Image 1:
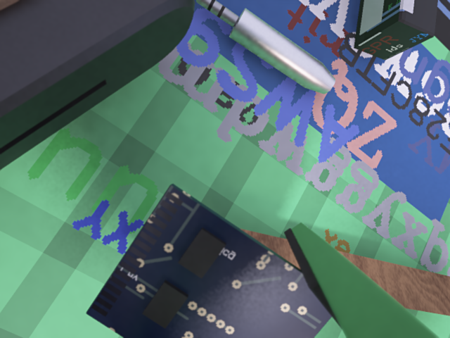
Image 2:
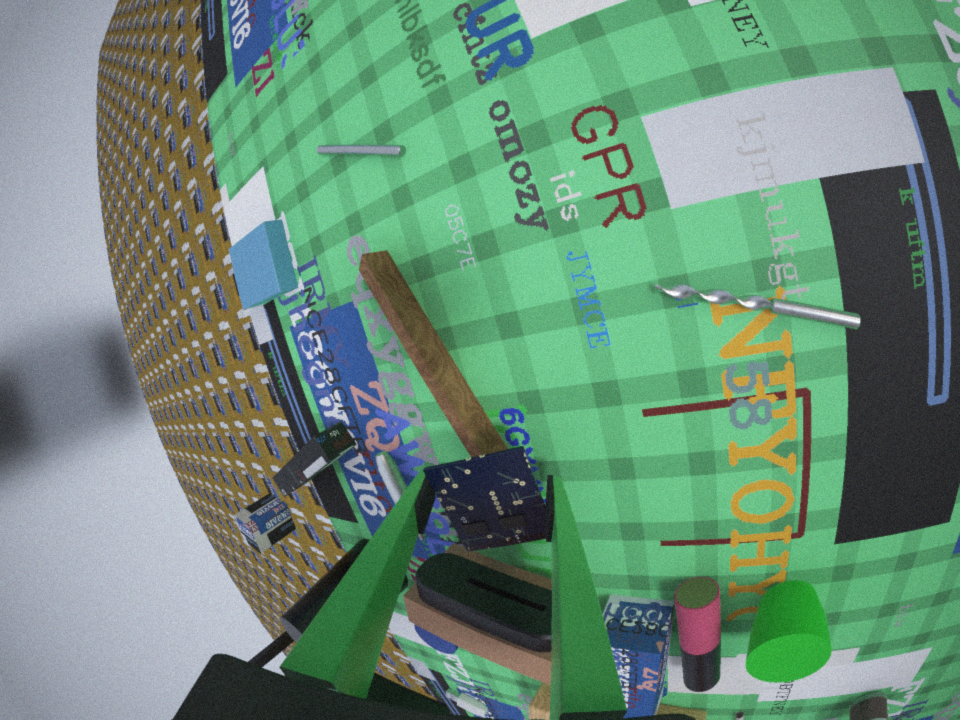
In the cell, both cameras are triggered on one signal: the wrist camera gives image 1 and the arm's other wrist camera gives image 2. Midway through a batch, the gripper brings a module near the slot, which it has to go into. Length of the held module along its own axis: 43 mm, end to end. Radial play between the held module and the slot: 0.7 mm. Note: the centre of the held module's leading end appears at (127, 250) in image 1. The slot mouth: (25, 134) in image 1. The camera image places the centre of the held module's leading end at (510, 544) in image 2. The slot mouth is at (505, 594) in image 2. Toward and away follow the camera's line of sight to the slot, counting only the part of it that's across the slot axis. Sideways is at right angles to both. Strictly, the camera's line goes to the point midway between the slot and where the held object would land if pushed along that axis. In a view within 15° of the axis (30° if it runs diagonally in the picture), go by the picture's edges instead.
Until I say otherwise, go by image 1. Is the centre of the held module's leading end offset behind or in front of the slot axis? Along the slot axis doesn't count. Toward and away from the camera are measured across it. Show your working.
Image 1: leading end at (127, 250), slot at (25, 134)
Image 2: leading end at (510, 544), slot at (505, 594)
Let g be the gap along the axis, d the offset away from image 1's camera, and s the offset to the right in image 1
s ≈ -0.3 mm
In image 1 it looks 28.8 mm out along the axis: 0.96 g + 0.29 d = 28.8
In image 2 it looks 1.6 mm across the axis (right is positive): 0.56 d - 0.83 s = 1.6
Solving: g = 29.3 mm, d = 2.4 mm
So: Behind
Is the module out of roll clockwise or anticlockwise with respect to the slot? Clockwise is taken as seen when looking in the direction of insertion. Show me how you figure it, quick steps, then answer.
Across its leading end, its midline runs from (87, 310) to (171, 183)
Matched to the slot, that would run from (72, 327) to (175, 182)
So it's rolled about 23° anticlockwise
So: Anticlockwise
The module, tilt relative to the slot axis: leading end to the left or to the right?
Left
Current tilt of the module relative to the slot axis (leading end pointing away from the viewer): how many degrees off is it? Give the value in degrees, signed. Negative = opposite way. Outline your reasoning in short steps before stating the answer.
If it were straight, the module would be seen about 99° from end-on
It's seen about 86° from end-on
Its back end leans 99 - 86 = 13° toward the viewer, so its leading end points away from the viewer
So: 13
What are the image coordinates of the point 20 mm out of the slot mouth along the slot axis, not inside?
(98, 215)
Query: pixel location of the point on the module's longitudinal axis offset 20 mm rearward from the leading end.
(206, 302)
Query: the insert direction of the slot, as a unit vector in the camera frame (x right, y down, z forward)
[-0.61, -0.78, -0.16]
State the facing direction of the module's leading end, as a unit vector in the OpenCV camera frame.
[-0.83, -0.56, -0.04]
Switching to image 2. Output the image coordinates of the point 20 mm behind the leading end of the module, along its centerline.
(493, 507)
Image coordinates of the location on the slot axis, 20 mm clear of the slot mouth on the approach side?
(506, 563)
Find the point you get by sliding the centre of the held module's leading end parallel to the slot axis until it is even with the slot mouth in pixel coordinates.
(509, 591)
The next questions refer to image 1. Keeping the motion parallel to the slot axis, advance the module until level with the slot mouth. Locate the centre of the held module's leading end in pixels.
(26, 138)
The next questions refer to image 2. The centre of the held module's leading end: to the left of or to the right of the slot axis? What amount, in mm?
1.5 mm right
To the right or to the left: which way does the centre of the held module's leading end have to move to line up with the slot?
Left
